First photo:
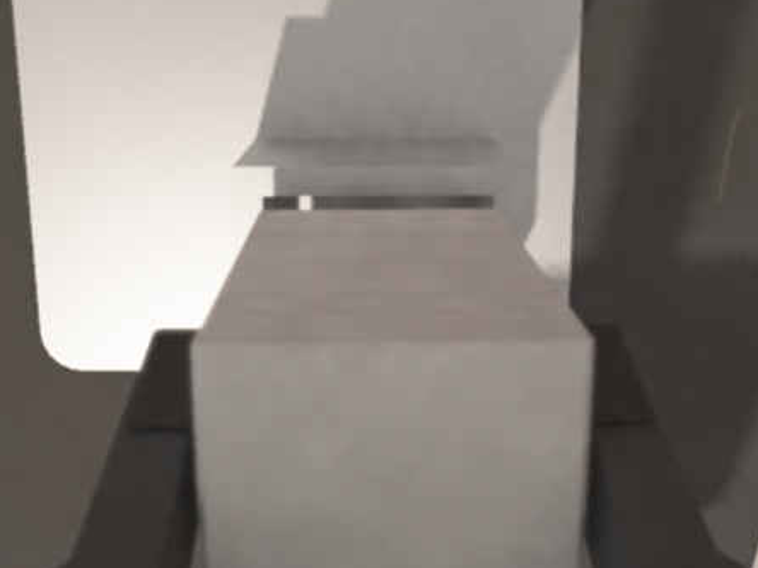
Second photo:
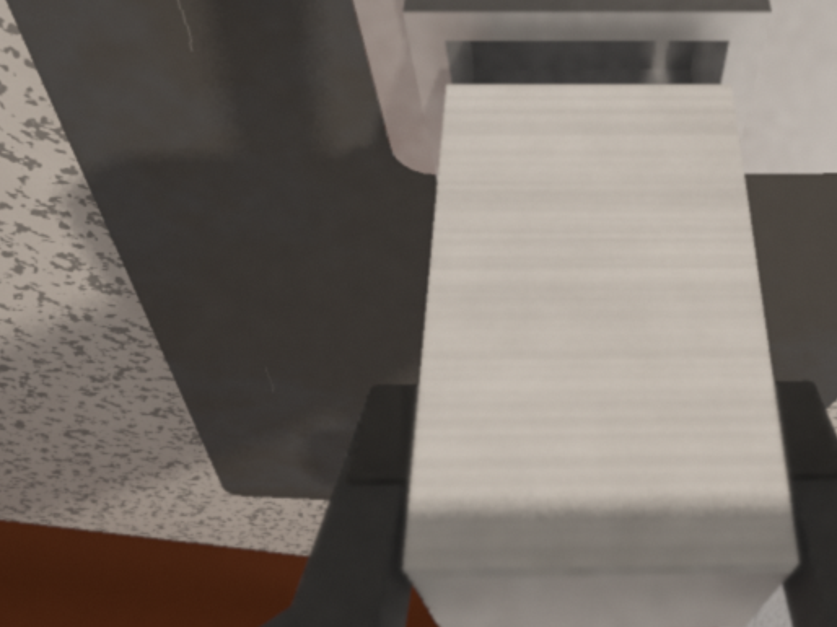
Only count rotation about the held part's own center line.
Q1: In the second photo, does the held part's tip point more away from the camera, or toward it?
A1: Away
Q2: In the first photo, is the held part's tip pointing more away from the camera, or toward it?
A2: Away
